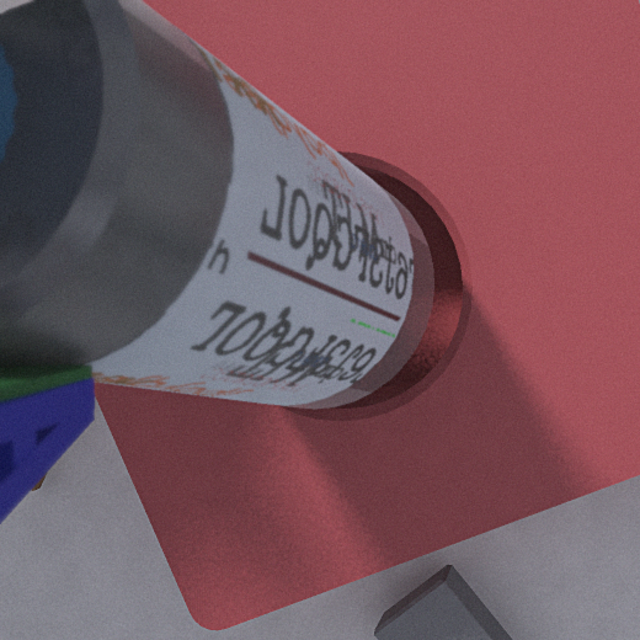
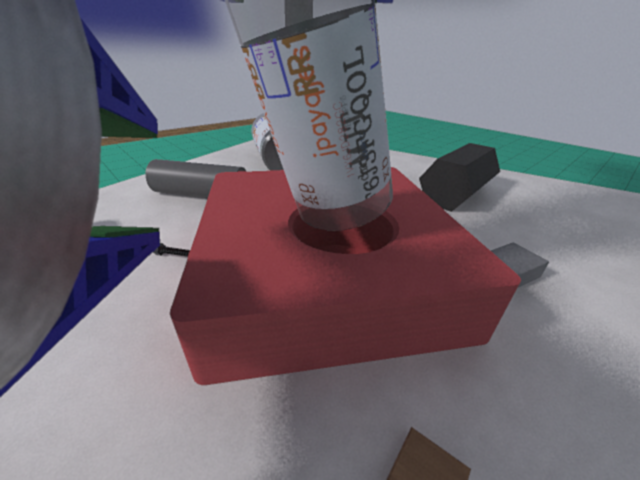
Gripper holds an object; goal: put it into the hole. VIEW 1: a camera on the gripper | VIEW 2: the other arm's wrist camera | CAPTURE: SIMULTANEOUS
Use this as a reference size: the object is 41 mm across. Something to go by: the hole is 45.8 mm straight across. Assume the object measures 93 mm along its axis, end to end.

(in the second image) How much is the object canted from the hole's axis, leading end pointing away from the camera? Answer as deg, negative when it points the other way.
9
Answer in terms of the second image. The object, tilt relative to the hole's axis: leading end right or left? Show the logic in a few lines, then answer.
Leading end at (345, 203)
50 mm back along its center line: (317, 78)
If it were straight, that would be at (356, 71)
The difference has a component of 36.7 px left
At about 2.97 px/mm, that's 36.7 / 2.97 = 12.4 mm
Its tail end leans asin(12.4 / 50) = 14° that way, so its leading end points right
Answer: Right
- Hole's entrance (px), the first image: (337, 288)
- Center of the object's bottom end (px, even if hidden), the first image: (325, 292)
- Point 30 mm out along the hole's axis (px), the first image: (283, 297)
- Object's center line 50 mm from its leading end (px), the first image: (141, 215)
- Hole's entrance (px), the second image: (343, 221)
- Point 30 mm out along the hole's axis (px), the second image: (348, 156)
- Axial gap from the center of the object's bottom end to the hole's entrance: 9.0 mm
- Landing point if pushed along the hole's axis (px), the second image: (343, 221)
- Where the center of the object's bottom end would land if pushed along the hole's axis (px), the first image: (339, 289)
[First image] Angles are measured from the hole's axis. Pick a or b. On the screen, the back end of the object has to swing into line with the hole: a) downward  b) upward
a
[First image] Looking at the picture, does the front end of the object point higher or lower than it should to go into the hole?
lower
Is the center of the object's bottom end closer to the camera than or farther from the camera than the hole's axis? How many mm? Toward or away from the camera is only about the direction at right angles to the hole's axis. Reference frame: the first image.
Closer, 0.4 mm
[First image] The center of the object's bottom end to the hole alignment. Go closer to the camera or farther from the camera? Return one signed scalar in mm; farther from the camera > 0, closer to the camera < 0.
0.4
